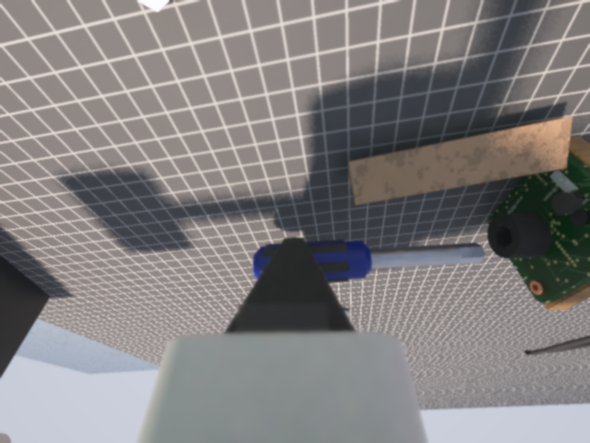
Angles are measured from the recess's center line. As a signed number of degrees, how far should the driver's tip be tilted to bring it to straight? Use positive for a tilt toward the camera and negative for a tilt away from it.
-2°
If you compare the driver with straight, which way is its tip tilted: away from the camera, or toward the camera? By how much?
Toward the camera, 2 degrees
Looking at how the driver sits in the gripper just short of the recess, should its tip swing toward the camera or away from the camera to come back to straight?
Its tip should swing 2° away from the camera.
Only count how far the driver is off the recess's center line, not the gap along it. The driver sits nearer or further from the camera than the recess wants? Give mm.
Further, 5.4 mm.
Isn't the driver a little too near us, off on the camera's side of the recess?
No
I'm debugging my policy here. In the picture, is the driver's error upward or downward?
Downward
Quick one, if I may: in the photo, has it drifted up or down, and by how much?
Down, 6.4 mm
